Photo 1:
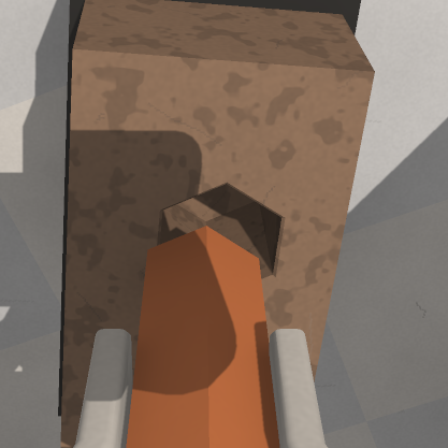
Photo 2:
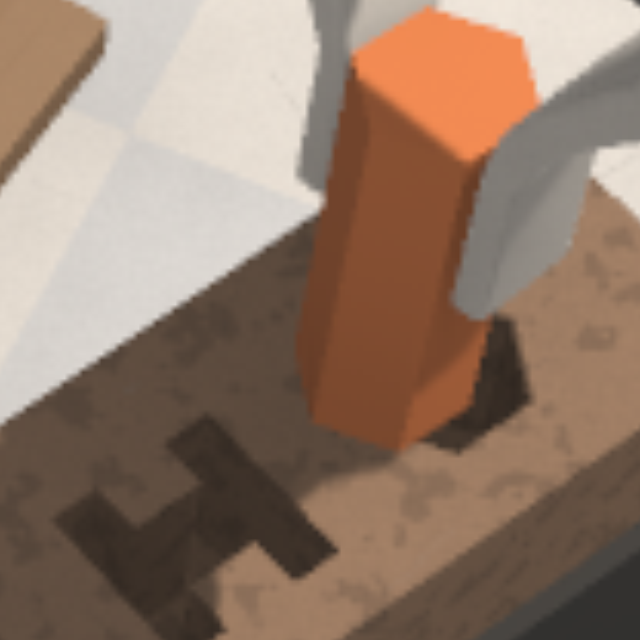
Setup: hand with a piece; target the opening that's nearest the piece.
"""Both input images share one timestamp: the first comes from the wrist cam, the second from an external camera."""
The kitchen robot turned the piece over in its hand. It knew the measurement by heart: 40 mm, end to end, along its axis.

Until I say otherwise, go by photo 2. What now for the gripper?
Tilt the piece's tail end 4° toward the camera, pivoting on its tip. Shift the piece 5 mm right and 3 mm away from the camera. Then slide it straight in.
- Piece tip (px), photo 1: [200, 281]
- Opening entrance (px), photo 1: [219, 244]
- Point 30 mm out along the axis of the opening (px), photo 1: [236, 416]
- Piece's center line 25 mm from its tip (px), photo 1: [200, 413]
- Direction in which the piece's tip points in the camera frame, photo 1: [0.00, -0.40, 0.91]
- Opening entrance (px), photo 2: [437, 369]
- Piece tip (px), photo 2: [381, 377]
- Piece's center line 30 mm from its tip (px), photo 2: [430, 159]
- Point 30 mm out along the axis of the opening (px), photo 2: [485, 171]
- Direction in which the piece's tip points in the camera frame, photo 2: [0.00, 0.50, 0.86]
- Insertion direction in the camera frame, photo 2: [0.02, 0.44, 0.90]
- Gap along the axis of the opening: 1 mm
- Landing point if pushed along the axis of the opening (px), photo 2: [379, 383]
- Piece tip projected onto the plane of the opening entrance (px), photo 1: [200, 276]
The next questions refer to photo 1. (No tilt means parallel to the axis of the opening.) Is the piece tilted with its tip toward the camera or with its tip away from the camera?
It's tilted 4° with its tip away from the camera.
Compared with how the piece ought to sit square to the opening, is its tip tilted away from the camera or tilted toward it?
Away from the camera
